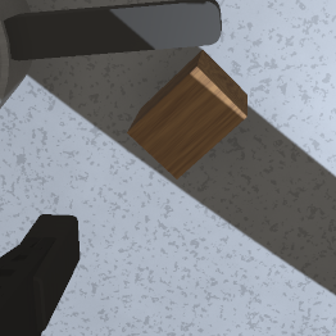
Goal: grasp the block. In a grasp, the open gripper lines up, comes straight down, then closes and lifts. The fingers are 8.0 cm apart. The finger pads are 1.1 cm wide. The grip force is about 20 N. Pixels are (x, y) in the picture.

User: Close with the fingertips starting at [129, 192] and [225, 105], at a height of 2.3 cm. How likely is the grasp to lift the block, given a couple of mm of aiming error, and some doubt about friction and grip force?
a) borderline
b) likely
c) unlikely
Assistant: c
